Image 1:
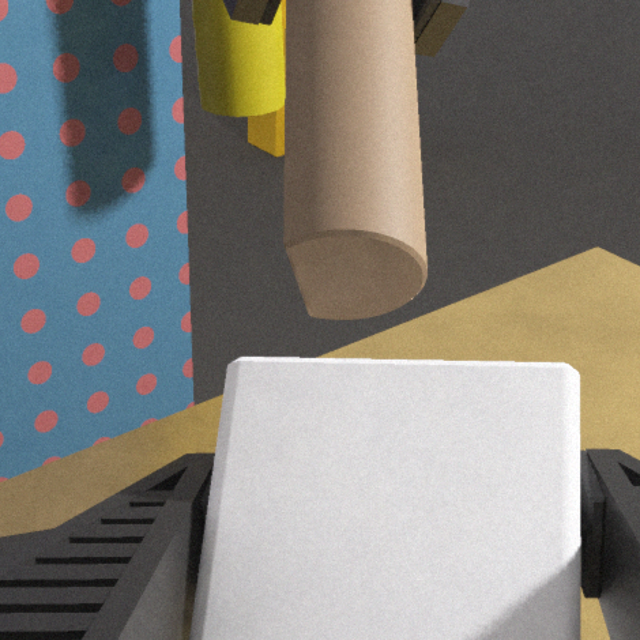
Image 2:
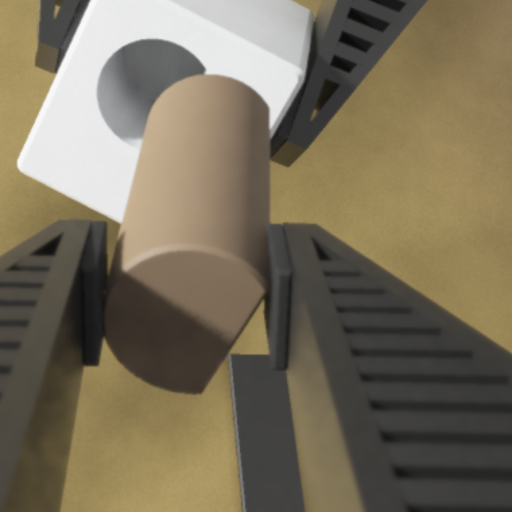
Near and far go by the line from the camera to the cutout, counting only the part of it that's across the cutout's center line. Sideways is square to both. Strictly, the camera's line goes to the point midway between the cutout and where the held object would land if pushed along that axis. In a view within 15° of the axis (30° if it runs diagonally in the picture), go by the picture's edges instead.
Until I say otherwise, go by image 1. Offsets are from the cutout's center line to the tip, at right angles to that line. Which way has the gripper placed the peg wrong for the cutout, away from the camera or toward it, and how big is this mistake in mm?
Toward the camera, 3.8 mm.

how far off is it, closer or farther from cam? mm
closer, 3.8 mm

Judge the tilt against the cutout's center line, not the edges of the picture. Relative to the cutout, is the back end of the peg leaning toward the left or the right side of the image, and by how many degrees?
Toward the left side, 6 degrees

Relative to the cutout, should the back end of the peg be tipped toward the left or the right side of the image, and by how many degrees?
Toward the right side, 6 degrees

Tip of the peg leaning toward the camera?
Yes

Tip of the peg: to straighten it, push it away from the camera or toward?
Away

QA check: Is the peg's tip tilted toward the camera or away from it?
The tip is tilted 2° toward the camera.

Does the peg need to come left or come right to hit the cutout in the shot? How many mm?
Right, 12.6 mm
